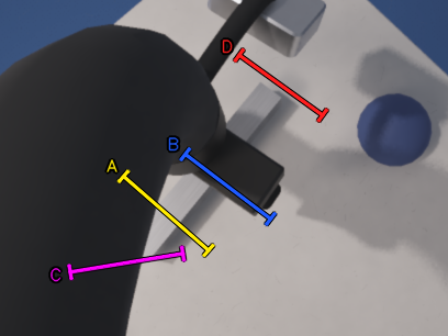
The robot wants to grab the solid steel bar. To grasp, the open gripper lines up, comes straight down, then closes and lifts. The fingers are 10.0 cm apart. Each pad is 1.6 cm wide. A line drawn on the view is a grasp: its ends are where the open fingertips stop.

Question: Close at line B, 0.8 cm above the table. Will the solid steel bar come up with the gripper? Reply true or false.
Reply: true
